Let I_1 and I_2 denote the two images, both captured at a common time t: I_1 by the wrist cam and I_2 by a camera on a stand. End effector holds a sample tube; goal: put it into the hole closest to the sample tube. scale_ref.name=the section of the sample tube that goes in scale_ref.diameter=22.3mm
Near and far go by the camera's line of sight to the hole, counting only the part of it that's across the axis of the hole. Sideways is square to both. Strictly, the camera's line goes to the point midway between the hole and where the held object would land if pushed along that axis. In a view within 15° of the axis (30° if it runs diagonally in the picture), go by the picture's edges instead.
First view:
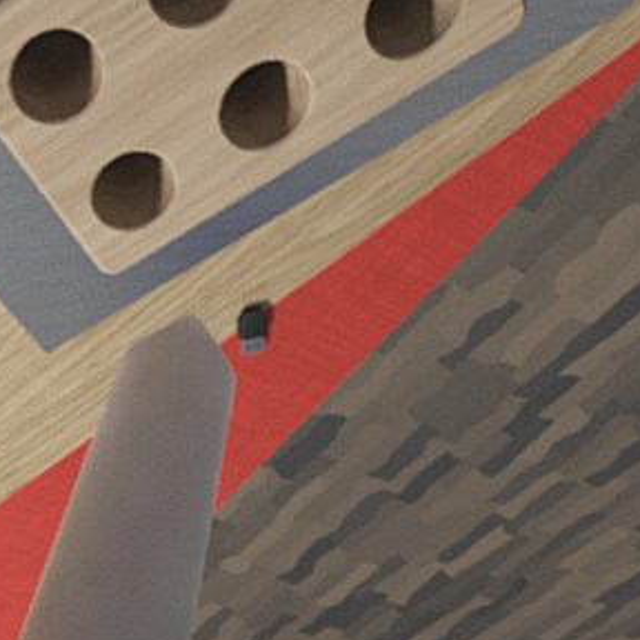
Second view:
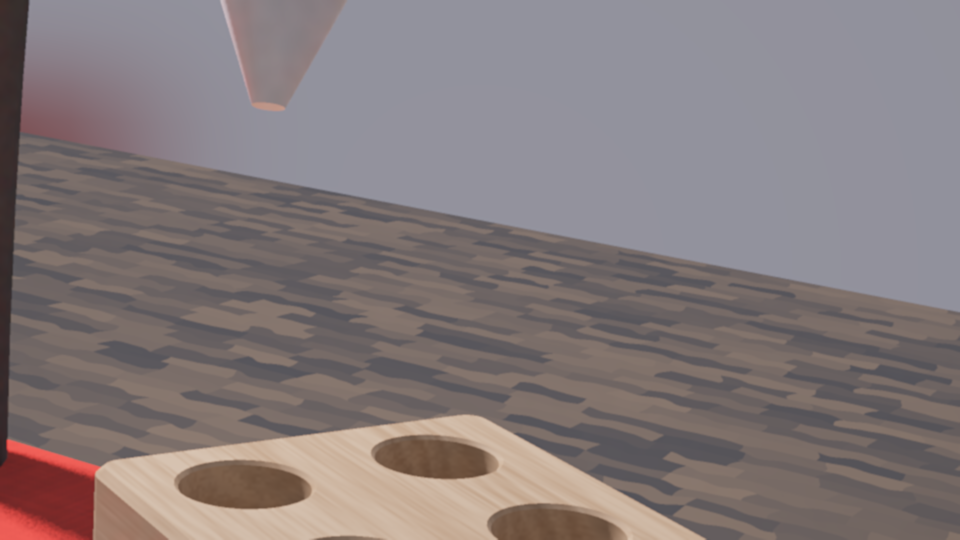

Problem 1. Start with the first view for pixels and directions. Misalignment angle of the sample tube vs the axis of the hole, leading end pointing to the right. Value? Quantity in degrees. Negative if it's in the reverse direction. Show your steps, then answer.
Leading end at (190, 325)
50 mm back along its center line: (147, 484)
If it were straight, that would be at (263, 498)
The difference has a component of 101.0 px to the left
At about 6.18 px/mm, that's 101.0 / 6.18 = 16.3 mm
Its tail end leans asin(16.3 / 50) = 19° that way, so its leading end points to the right
Final answer: 19
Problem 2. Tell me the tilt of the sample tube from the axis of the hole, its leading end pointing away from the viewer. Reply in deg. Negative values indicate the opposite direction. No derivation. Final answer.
11
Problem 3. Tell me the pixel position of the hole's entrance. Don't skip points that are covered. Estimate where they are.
(134, 191)
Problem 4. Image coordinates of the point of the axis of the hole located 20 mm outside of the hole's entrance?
(148, 226)
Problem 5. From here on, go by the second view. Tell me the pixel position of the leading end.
(268, 106)
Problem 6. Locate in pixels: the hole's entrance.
(245, 483)
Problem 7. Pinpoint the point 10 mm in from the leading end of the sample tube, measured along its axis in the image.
(275, 47)
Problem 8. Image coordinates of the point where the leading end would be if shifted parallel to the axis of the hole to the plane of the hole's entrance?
(250, 483)
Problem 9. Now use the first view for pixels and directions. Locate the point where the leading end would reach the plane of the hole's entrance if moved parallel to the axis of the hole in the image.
(133, 189)
